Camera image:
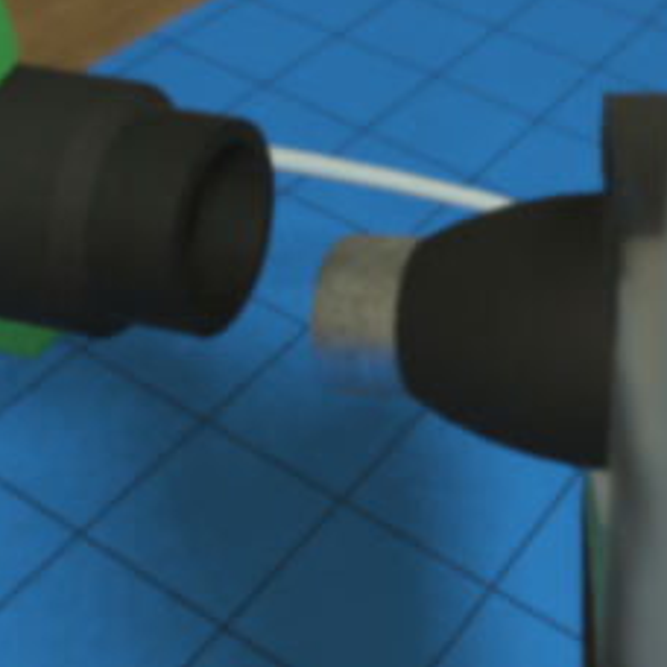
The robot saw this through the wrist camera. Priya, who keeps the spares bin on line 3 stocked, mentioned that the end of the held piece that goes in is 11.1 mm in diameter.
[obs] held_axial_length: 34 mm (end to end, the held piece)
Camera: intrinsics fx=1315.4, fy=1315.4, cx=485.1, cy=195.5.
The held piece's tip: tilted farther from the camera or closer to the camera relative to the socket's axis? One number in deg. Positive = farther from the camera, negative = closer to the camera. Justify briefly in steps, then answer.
Tip at (343, 312)
10 mm back along its center line: (480, 321)
If it were straight, that would be at (481, 338)
The difference has a component of 2.9 px closer to the camera
At about 3.52 px/mm, that's 2.9 / 3.52 = 0.8 mm
Its back end leans asin(0.8 / 10) = 5° that way, so its tip points farther from the camera
Answer: 5
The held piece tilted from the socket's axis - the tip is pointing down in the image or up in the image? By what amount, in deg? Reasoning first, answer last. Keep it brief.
Tip at (343, 312)
10 mm back along its center line: (480, 321)
If it were straight, that would be at (481, 338)
The difference has a component of 17.0 px up in the image
At about 14.96 px/mm, that's 17.0 / 14.96 = 1.1 mm
Its back end leans asin(1.1 / 10) = 6° that way, so its tip points down in the image
Answer: 6° down
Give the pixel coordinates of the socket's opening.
(226, 228)
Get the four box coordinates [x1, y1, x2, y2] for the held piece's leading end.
[310, 237, 373, 388]
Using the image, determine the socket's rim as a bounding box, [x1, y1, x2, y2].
[183, 140, 265, 315]
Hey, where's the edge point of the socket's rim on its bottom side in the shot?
(209, 315)
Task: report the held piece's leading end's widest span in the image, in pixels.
152
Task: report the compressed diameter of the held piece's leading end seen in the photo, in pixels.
63
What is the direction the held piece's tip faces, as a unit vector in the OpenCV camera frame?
[-0.95, -0.03, 0.32]
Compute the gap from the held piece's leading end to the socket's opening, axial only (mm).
9.6
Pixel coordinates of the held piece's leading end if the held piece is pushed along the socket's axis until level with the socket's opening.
(217, 288)
